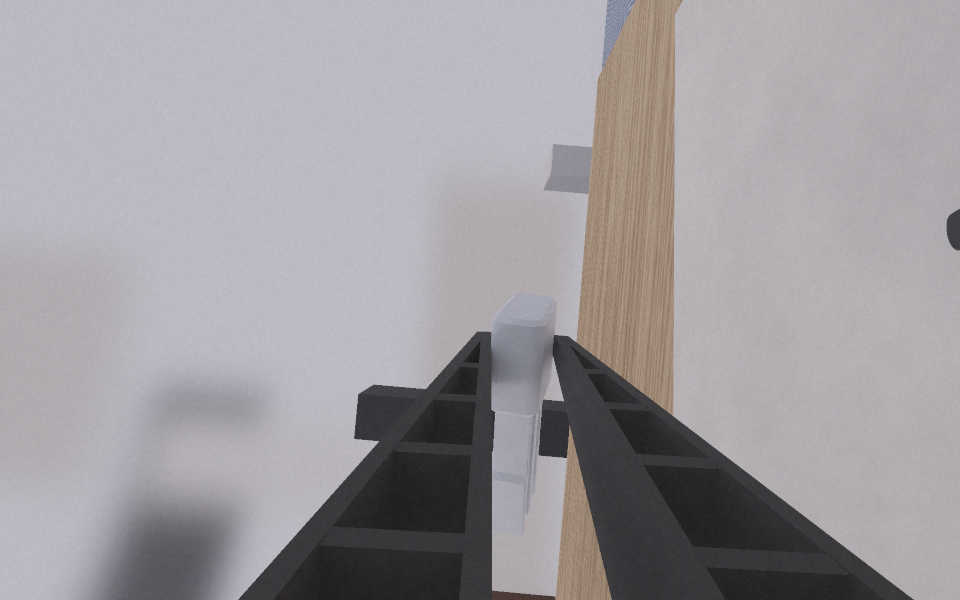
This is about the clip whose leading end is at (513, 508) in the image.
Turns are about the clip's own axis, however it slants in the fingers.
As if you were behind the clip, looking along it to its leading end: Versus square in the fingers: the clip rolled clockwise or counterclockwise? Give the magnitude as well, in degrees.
14° clockwise

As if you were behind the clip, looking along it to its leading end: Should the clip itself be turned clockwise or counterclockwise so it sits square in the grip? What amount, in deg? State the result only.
14° counterclockwise
